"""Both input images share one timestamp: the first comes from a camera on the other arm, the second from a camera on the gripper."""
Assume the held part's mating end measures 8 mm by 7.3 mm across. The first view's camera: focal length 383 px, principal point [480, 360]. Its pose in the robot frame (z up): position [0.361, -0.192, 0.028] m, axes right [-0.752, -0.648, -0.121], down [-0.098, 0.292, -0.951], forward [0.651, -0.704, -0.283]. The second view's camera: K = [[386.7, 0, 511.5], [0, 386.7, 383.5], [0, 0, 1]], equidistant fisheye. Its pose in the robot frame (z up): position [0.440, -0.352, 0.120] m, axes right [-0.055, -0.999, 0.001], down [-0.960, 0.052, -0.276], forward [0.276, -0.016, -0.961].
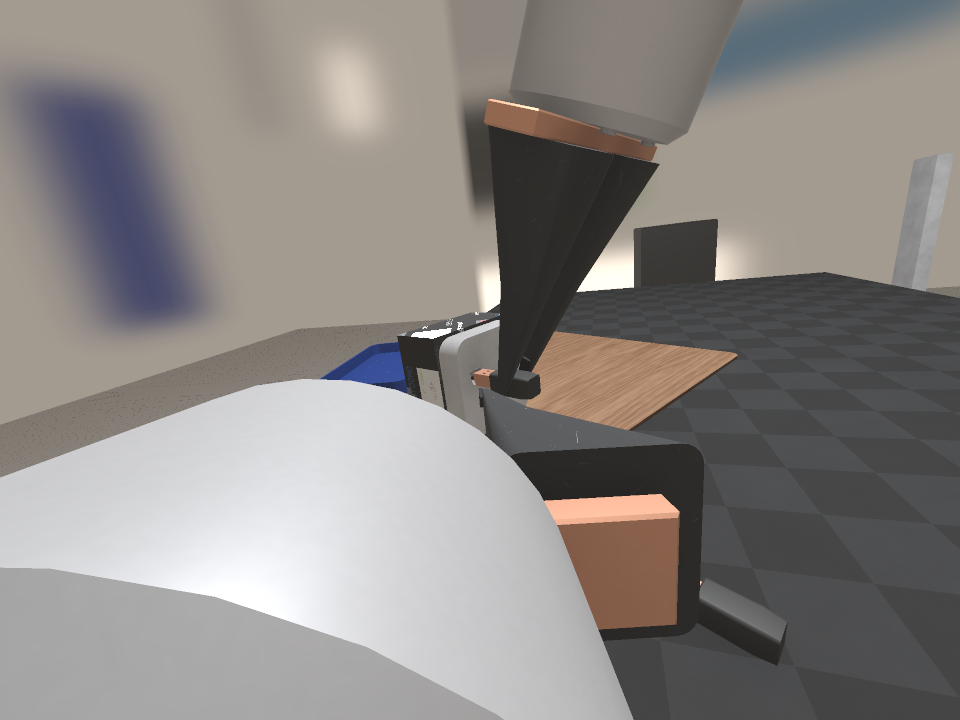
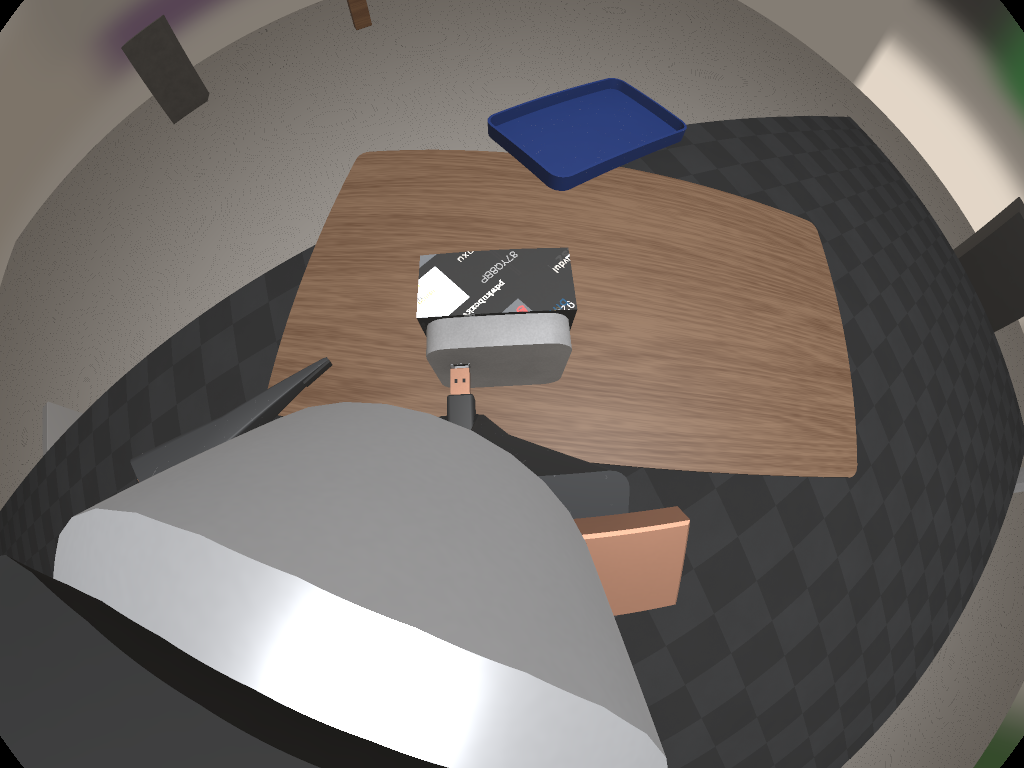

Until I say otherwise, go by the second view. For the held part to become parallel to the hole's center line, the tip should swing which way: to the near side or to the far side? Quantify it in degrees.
Far side, 0.1 deg
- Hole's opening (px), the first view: [476, 376]
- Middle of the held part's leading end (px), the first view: [478, 377]
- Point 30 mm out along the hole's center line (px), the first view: [522, 384]
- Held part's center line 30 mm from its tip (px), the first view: [525, 385]
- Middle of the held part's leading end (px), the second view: [460, 370]
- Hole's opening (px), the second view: [460, 366]
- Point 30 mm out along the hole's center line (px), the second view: [462, 435]
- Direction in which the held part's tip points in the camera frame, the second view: [-0.05, -0.96, 0.27]
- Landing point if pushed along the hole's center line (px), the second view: [460, 367]
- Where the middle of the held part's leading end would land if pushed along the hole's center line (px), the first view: [476, 377]
